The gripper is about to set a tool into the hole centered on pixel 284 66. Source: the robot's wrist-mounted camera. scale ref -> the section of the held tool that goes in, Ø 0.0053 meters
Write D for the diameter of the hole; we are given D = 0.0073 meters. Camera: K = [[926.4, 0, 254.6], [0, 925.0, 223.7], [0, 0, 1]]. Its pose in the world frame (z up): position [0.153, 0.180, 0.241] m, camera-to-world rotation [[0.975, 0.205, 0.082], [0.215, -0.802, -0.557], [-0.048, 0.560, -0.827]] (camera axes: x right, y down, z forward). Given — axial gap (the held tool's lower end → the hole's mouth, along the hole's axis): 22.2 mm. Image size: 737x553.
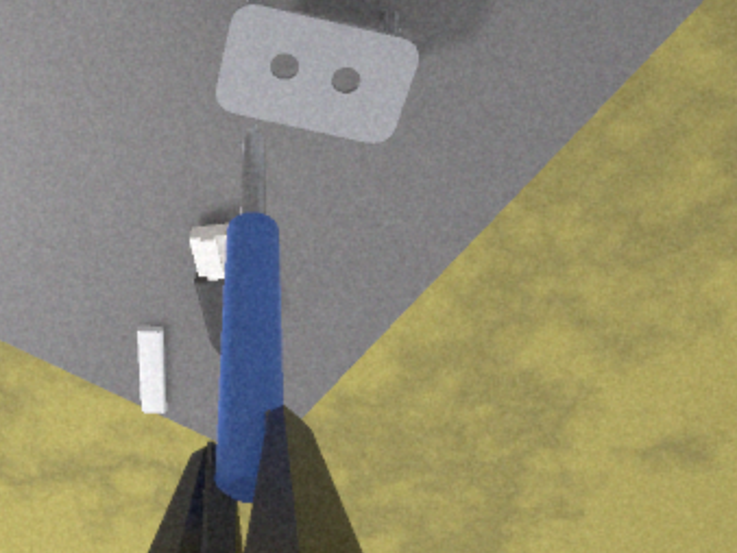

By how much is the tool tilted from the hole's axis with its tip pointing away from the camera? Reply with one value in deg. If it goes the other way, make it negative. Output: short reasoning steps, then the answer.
Tip at (254, 126)
50 mm back along its center line: (252, 264)
If it were straight, that would be at (241, 250)
The difference has a component of 13.1 px away from the camera
At about 4.23 px/mm, that's 13.1 / 4.23 = 3.1 mm
Its tail end leans asin(3.1 / 50) = 4° that way, so its tip points towards the camera
=> -4
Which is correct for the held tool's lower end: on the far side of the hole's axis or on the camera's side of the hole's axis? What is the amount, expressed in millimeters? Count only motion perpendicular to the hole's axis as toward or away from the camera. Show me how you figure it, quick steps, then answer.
Tip at (254, 126), hole at (284, 66)
Gap along the axis ≈ 22.2 mm
Pushed straight in, it lands at (258, 85)
Its miss has a component of 20.4 px away from the camera
Scale that way ≈ 3.63 px/mm
Offset = 20.4 / 3.63 = 5.6 mm
=> 5.6 mm to the far side
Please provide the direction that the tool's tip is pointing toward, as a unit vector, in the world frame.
[-0.06, 0.05, -1.00]
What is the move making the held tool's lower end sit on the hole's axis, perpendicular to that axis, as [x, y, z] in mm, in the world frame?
[5.3, 6.5, 0.0]
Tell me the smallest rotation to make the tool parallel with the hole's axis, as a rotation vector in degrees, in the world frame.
[-3, -3, 0]
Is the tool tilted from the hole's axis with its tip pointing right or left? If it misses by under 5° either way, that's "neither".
neither
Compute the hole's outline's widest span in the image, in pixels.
29
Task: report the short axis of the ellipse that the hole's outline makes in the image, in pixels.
27
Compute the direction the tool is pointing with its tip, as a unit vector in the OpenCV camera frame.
[0.00, -0.61, 0.79]
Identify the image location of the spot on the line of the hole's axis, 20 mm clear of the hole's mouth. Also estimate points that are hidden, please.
(282, 102)
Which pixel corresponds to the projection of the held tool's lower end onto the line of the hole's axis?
(282, 106)
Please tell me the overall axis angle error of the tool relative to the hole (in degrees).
4
